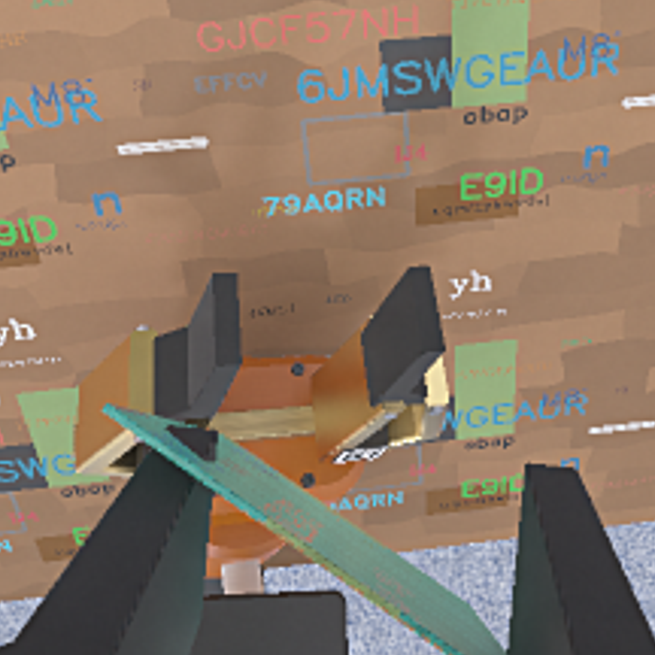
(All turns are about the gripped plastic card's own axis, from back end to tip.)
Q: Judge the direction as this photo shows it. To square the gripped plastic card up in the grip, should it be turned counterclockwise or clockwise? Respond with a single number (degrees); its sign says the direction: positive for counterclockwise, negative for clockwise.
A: 25.4
